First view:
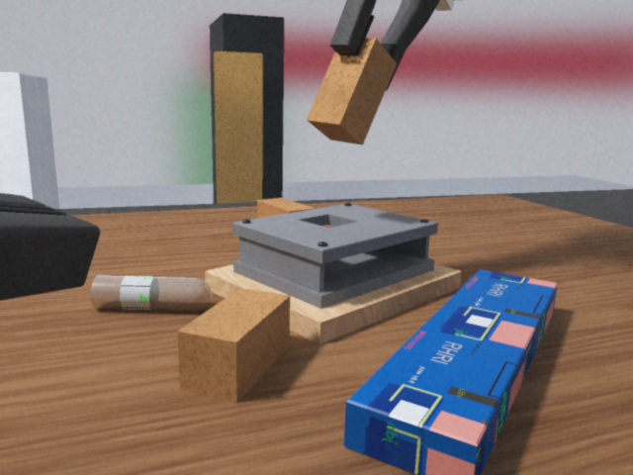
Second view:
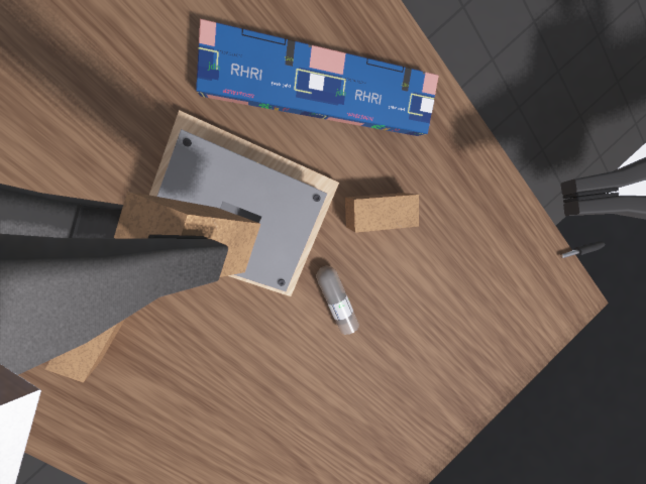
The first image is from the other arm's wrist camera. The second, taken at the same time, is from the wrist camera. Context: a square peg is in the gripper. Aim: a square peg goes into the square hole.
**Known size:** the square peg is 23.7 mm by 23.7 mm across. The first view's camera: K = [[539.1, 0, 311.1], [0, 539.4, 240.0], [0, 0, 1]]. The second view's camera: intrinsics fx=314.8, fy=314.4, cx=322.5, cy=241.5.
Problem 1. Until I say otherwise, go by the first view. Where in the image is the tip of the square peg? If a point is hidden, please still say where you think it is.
x=334, y=132

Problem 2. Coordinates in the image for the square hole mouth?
x=328, y=220

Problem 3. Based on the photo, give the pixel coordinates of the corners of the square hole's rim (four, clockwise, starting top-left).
x=297, y=219, x=328, y=214, x=359, y=221, x=328, y=227

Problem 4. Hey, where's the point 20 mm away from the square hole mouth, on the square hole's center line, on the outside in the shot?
x=329, y=185

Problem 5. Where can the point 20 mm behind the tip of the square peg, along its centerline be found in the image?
x=348, y=99

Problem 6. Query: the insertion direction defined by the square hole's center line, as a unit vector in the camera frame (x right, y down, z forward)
[-0.02, 0.97, 0.26]

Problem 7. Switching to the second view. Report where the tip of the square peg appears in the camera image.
x=231, y=239

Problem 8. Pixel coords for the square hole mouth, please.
x=235, y=227

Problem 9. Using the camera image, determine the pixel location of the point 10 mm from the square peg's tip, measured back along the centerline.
x=218, y=239

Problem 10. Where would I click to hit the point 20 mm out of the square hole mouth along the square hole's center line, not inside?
x=233, y=233

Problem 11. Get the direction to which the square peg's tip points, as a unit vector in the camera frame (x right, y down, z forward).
[0.25, 0.00, 0.97]

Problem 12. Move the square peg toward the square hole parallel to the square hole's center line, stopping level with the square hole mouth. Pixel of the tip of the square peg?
x=237, y=223

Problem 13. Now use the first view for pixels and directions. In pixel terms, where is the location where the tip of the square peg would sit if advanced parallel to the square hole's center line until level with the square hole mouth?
x=331, y=221

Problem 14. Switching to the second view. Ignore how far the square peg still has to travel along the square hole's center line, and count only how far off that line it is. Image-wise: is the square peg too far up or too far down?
Too far up

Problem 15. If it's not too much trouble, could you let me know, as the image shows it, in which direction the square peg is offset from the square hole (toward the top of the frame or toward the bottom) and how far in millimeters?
Toward the top of the frame, 2.4 mm

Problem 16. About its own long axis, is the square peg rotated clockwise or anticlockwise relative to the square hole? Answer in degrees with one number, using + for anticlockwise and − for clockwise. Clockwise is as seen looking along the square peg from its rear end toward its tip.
4

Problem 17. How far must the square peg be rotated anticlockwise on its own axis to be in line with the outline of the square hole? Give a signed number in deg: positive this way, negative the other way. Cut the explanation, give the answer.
-4

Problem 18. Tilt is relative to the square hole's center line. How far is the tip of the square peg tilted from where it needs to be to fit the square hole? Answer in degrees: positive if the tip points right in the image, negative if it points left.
+26°

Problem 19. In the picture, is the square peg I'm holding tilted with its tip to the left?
No

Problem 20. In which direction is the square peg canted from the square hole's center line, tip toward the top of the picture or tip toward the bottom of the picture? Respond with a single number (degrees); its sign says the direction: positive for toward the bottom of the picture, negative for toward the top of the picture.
12

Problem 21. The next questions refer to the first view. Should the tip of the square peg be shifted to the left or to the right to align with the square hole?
Left

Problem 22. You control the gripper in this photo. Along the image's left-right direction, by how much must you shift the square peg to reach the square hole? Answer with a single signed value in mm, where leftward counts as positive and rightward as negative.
+1.8 mm
